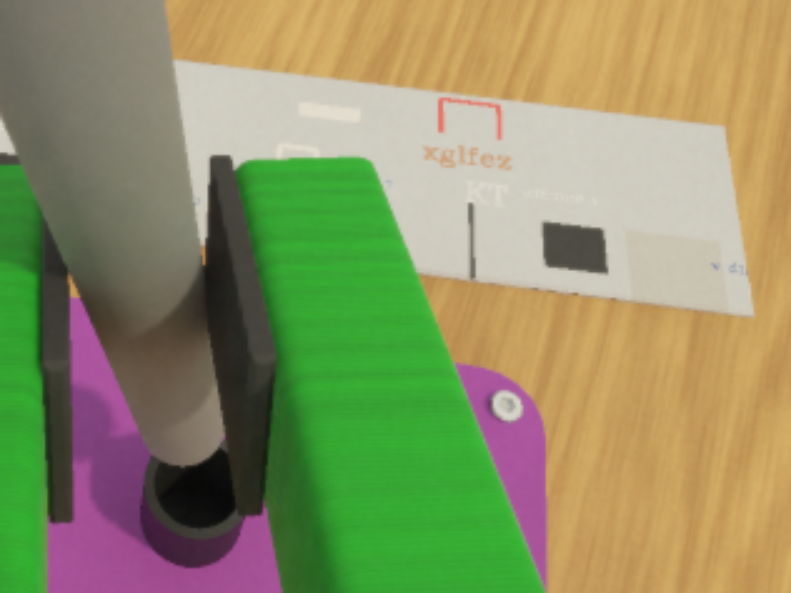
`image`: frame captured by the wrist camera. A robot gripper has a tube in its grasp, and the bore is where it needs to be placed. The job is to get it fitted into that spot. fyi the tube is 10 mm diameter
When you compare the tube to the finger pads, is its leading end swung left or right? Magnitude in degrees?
Right, 8°
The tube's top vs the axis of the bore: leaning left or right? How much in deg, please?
Left, 6°
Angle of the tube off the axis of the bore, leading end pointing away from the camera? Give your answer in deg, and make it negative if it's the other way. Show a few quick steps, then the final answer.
Leading end at [182, 422]
50 mm back along its center line: [141, 278]
If it were straight, that would be at [221, 196]
The difference has a component of 90.1 px toward the camera
At about 10.97 px/mm, that's 90.1 / 10.97 = 8.2 mm
Its top leans asin(8.2 / 50) = 9° that way, so its leading end points away from the camera
Answer: 9
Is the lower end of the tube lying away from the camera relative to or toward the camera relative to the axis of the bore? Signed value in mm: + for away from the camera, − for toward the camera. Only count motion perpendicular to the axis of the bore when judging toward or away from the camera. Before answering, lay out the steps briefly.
Leading end at [182, 422], bore at [198, 484]
Gap along the axis ≈ 10.1 mm
Pushed straight in, it lands at [177, 452]
Its miss has a component of 26.3 px away from the camera
Scale that way ≈ 8.05 px/mm
Offset = 26.3 / 8.05 = 3.3 mm
Answer: 3.3
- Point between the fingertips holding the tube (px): [137, 230]
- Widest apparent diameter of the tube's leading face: 87 px
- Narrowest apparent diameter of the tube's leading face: 86 px
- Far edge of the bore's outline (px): [206, 442]
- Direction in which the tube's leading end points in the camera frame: [0.11, 0.42, 0.90]
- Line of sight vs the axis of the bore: 19°
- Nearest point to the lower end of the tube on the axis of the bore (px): [204, 455]
